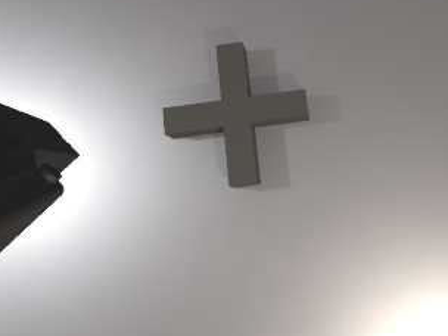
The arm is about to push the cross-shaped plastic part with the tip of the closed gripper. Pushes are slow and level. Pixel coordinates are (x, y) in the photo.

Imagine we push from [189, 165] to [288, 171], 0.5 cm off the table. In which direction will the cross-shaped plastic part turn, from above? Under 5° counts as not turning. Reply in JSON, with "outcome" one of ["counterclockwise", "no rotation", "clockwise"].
{"outcome": "counterclockwise"}
